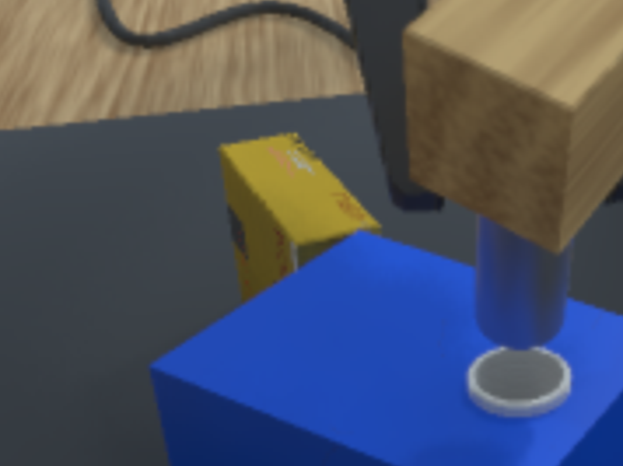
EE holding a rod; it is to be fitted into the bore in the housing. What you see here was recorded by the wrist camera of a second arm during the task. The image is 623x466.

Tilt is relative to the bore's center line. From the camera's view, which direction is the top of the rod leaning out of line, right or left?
Right
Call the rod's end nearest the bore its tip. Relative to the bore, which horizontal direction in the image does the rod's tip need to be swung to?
Right
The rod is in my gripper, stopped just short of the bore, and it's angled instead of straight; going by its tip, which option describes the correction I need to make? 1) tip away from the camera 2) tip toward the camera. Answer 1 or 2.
2
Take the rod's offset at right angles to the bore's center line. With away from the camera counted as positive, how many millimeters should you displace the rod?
2 mm
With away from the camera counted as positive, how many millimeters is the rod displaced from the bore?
-2 mm
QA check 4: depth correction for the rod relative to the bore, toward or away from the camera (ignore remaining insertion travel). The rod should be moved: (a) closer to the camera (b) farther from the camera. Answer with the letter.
b
